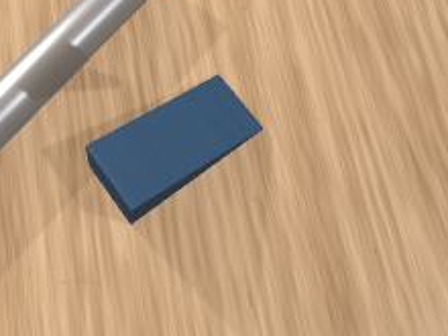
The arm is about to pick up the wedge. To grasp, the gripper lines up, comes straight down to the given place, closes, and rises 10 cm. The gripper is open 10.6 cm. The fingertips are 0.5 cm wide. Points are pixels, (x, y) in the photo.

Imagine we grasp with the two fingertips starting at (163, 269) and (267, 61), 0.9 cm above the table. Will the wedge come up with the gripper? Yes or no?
No
